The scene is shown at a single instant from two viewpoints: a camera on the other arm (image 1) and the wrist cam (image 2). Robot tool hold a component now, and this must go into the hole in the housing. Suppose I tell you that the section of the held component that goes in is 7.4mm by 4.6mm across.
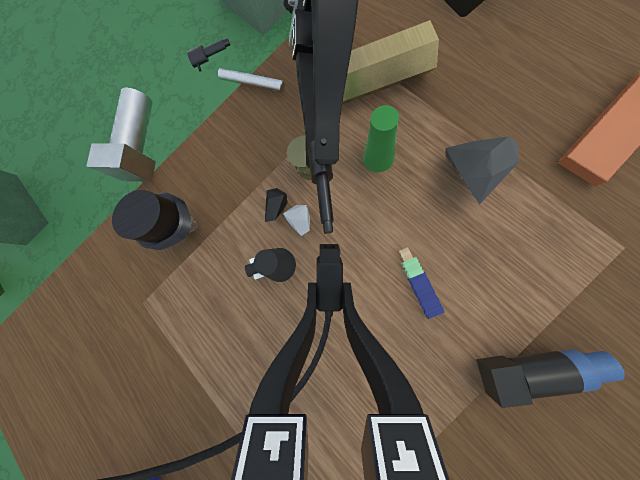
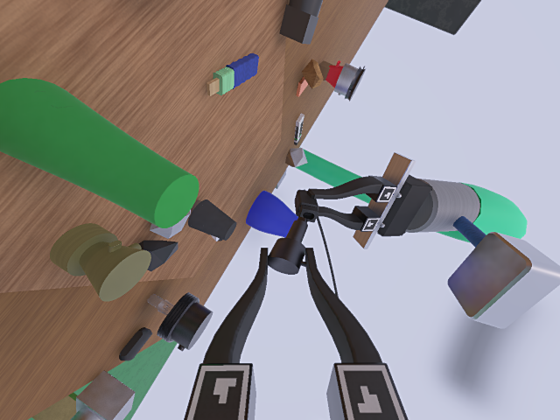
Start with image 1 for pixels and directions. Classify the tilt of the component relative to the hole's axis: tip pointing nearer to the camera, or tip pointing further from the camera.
nearer
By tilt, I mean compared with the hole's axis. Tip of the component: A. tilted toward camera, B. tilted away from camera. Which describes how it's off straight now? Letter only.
A
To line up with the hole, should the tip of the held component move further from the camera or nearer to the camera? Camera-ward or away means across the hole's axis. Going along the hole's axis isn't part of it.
nearer
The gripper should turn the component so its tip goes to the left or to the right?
So the tip goes to the left.
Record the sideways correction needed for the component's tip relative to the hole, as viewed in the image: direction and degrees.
Left, 6.9°
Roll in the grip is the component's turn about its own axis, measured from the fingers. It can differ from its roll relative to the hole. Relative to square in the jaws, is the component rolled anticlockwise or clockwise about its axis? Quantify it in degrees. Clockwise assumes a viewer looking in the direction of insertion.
clockwise, 5.3°
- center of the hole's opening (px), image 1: (329, 246)
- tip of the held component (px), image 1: (328, 232)
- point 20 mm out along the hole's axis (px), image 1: (329, 207)
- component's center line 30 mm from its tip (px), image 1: (322, 178)
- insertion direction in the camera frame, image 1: [0.00, 0.98, 0.19]
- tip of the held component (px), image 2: (302, 219)
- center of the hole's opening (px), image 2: (308, 216)
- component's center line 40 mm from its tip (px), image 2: (286, 256)
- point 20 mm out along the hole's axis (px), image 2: (311, 231)
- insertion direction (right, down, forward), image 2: [0.00, -0.50, 0.86]
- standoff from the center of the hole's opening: 6.5 mm
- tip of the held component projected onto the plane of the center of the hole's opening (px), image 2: (301, 215)
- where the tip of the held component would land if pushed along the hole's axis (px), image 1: (328, 244)
